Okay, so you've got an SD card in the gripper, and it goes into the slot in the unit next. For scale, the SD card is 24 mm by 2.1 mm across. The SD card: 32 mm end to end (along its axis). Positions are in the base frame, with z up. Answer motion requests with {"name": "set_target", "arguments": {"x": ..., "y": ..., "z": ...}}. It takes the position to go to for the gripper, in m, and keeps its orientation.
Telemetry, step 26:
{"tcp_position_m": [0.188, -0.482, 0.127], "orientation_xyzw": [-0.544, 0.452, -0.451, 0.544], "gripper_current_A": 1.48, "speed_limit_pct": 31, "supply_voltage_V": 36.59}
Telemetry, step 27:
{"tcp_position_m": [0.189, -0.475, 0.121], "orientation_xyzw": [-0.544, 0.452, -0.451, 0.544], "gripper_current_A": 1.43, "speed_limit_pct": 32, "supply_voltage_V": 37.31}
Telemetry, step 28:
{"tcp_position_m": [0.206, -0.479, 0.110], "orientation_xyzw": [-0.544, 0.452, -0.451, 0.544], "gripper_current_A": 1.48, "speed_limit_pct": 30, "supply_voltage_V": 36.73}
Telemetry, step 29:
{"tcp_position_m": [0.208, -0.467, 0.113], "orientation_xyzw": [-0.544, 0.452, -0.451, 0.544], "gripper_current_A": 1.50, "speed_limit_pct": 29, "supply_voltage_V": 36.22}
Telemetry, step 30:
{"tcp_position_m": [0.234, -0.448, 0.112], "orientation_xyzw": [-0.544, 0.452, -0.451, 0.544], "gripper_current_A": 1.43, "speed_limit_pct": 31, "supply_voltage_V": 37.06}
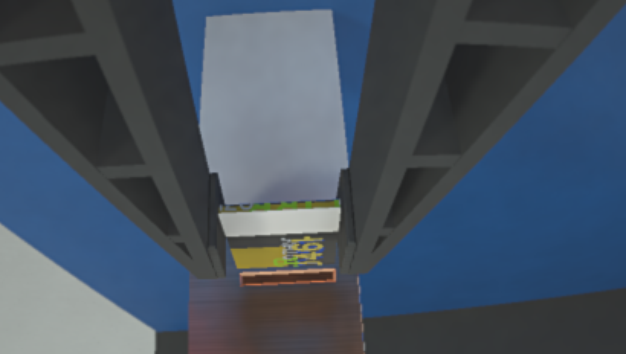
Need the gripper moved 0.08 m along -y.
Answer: {"name": "set_target", "arguments": {"x": 0.234, "y": -0.528, "z": 0.112}}
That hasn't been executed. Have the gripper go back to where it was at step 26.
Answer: {"name": "set_target", "arguments": {"x": 0.188, "y": -0.482, "z": 0.127}}
